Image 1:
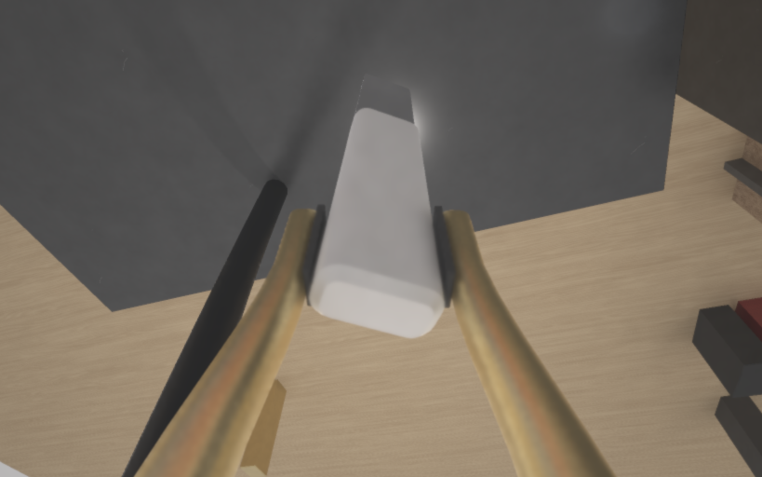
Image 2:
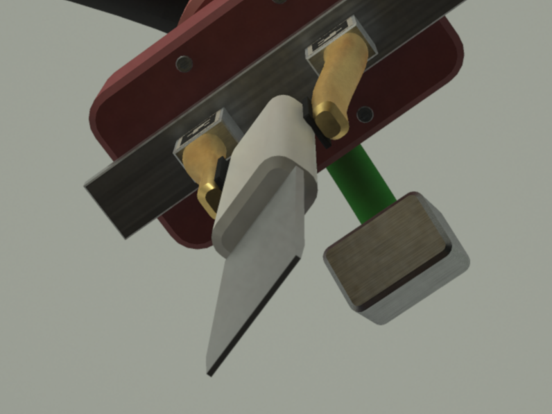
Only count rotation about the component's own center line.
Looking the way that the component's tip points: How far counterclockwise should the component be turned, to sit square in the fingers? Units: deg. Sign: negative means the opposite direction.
18

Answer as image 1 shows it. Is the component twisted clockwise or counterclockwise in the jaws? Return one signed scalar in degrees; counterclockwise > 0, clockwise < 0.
-18

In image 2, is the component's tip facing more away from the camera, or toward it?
Toward
